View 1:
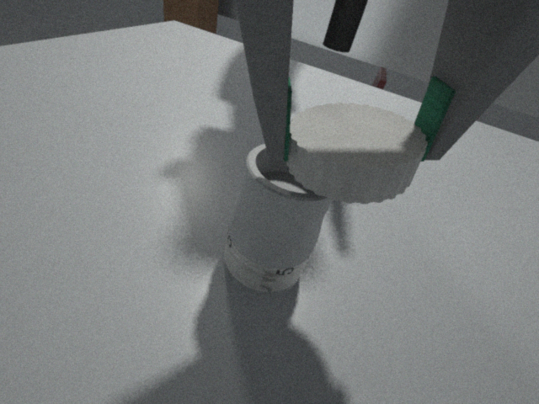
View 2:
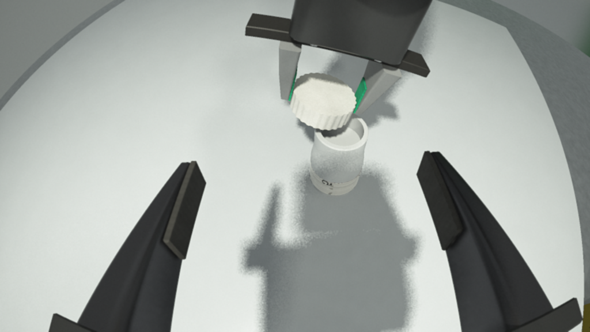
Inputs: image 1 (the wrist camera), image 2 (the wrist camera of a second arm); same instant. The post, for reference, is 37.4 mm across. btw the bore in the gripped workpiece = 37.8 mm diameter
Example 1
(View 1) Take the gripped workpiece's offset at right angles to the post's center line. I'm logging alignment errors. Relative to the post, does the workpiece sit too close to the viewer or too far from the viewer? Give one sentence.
It sits too close to the viewer.

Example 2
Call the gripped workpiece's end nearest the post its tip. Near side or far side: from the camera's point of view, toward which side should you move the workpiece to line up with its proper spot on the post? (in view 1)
Far side

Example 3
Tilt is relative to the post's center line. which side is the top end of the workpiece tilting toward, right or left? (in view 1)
left

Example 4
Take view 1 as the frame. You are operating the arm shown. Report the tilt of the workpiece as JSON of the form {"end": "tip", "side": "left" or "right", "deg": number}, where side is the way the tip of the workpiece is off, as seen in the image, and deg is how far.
{"end": "tip", "side": "right", "deg": 11.5}

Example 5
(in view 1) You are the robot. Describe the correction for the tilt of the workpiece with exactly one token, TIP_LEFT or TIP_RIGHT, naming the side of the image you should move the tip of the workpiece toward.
TIP_LEFT

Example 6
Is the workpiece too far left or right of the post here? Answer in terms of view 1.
right

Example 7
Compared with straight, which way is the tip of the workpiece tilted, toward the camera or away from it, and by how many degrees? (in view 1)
Away from the camera, 4.4°

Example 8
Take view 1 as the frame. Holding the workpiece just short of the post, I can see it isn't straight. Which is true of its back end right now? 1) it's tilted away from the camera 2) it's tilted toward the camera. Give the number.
2
